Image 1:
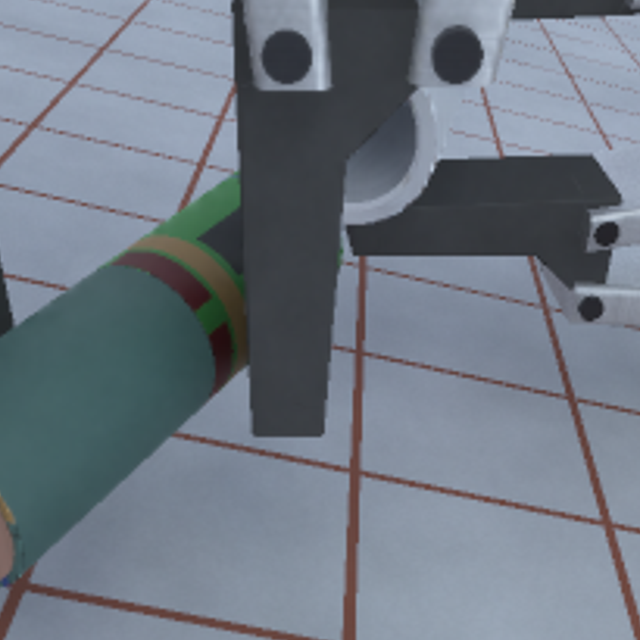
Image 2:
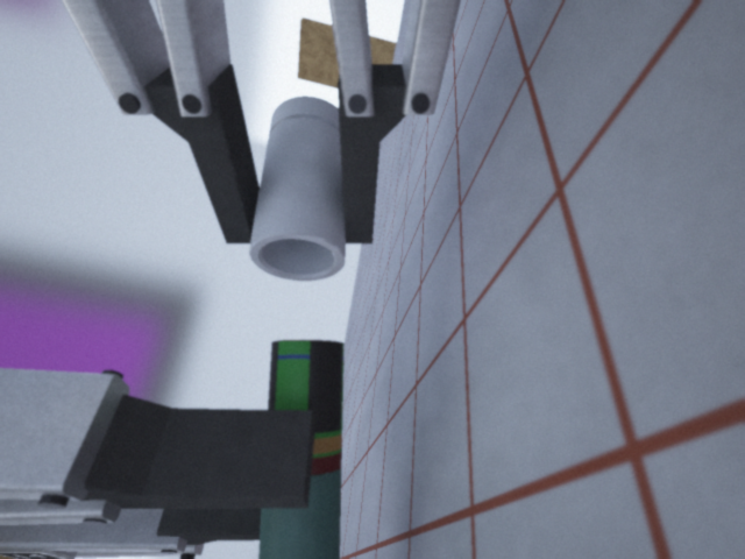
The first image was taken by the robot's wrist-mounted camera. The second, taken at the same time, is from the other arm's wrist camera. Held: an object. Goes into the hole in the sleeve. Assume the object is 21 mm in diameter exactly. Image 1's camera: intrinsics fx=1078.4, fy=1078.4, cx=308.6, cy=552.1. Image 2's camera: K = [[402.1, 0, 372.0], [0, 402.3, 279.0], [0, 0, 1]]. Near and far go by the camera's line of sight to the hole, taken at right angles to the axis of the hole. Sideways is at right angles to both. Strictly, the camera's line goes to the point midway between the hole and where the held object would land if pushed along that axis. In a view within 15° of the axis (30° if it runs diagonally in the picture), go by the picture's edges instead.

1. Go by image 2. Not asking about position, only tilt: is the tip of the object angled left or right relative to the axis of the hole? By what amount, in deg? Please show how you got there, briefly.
Tip at [308, 341]
50 mm back along its center line: [300, 532]
If it were straight, that would be at [292, 545]
The difference has a component of 8.5 px right
At about 4.06 px/mm, that's 8.5 / 4.06 = 2.1 mm
Its tail end leans asin(2.1 / 50) = 2° that way, so its tip points left
=> left, 2 degrees
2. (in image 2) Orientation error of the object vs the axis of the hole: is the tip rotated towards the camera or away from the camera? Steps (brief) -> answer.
If it were straight, the object would be seen about 72° from end-on
It's seen about 86° from end-on
Its tail end leans 86 - 72 = 14° away from the camera, so its tip points towards the camera
=> towards
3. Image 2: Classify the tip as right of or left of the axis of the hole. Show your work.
Tip at [308, 341], hole at [298, 260]
Gap along the axis ≈ 25.3 mm
Pushed straight in, it lands at [314, 266]
Its miss has a component of 16.6 px right
Scale that way ≈ 3.2 px/mm
Offset = 16.6 / 3.2 = 5.2 mm
=> right
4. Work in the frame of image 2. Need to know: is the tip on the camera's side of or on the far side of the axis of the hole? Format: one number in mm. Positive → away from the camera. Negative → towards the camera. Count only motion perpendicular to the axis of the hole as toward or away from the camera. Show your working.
Image 2: tip at [308, 341], hole at [298, 260]
Image 1: tip at [279, 234], hole at [345, 137]
Let g be the gap along the axis, d the offset away from image 2's camera, and s the offset to the right in image 2
s ≈ 5.2 mm
In image 2 it looks 23.4 mm out along the axis: 0.87 g + 0.49 d - 0.01 s = 23.4
In image 1 it looks -1.4 mm across the axis (right is positive): -0.96 d + 0.3 s = -1.4
Solving: g = 25.2 mm, d = 3.1 mm
=> 3.1
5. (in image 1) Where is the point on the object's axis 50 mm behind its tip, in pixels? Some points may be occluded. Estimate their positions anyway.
[62, 410]
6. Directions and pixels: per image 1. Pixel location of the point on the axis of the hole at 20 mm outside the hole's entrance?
[315, 191]
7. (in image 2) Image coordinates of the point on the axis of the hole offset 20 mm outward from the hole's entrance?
[292, 319]
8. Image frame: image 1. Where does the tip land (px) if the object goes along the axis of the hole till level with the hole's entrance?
[321, 163]
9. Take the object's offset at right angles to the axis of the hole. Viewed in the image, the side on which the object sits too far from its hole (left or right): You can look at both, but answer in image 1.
Left
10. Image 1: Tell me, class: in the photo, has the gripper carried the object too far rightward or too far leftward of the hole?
It has carried it too far leftward.
